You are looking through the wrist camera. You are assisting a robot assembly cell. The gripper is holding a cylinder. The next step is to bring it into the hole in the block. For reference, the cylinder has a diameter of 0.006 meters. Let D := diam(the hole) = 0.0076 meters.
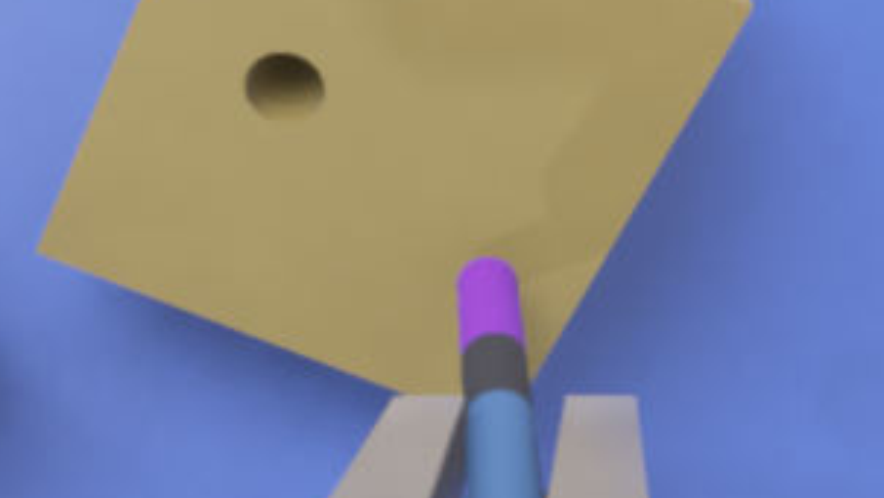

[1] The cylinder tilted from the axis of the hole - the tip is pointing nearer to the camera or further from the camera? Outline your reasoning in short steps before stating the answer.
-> Tip at (487, 282)
30 mm back along its center line: (500, 444)
If it were straight, that would be at (468, 479)
The difference has a component of 37.8 px nearer to the camera
At about 9.55 px/mm, that's 37.8 / 9.55 = 4.0 mm
Its tail end leans asin(4.0 / 30) = 8° that way, so its tip points further from the camera
Final answer: further
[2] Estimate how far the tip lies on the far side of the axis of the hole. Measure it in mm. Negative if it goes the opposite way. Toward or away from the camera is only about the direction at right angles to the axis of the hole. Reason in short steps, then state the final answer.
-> Tip at (487, 282), hole at (284, 88)
Gap along the axis ≈ 2.9 mm
Pushed straight in, it lands at (488, 267)
Its miss has a component of 135.1 px further from the camera
Scale that way ≈ 8.85 px/mm
Offset = 135.1 / 8.85 = 15.3 mm
Final answer: 15.3
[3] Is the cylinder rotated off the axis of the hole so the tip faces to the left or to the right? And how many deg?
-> 4° left
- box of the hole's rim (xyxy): [244, 52, 325, 123]
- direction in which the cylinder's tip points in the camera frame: [-0.14, -0.37, 0.92]
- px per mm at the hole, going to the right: 10.8
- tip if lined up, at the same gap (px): (279, 102)
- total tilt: 8°
